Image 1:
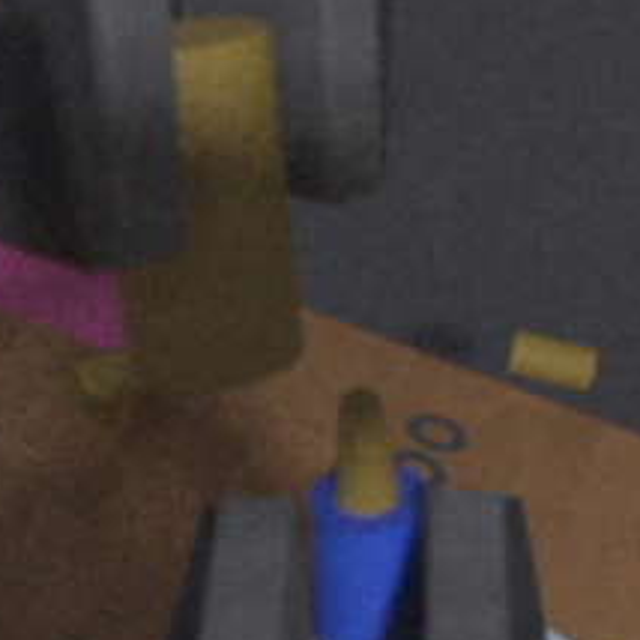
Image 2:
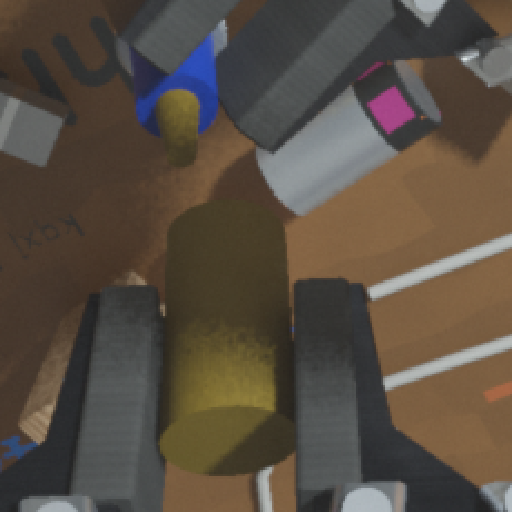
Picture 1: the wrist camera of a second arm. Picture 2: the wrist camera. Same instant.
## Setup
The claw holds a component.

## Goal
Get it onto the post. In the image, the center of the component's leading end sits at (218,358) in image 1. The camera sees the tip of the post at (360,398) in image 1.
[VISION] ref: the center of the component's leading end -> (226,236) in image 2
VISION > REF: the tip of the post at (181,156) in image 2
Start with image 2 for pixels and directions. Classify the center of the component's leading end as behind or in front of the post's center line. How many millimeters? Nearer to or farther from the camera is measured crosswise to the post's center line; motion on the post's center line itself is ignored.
Behind, 12.7 mm
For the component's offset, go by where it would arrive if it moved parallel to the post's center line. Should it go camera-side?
Yes.
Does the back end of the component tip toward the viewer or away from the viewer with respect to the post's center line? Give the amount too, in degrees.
Away, 8.1 degrees
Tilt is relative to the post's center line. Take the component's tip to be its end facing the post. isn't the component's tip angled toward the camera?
yes
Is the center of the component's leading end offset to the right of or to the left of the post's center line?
Right
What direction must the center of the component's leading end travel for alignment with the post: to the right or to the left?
Left
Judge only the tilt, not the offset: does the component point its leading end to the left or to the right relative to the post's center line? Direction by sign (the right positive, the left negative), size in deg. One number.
4.8
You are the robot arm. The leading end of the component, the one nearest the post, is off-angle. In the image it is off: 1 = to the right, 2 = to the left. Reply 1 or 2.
1
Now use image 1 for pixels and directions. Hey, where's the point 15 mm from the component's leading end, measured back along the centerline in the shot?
(195,193)
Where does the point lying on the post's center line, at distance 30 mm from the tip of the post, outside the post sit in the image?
(337,62)
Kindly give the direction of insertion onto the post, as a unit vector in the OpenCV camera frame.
[0.00, 0.90, 0.44]
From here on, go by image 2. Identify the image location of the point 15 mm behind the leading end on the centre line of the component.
(228,337)
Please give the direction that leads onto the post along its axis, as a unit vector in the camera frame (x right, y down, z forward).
[-0.18, -0.57, 0.80]
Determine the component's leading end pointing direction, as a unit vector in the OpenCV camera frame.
[-0.10, -0.69, 0.72]
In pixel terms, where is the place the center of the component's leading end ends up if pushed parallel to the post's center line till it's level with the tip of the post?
(225,229)
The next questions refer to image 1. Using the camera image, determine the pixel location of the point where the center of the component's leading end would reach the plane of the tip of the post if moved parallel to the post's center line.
(219,371)
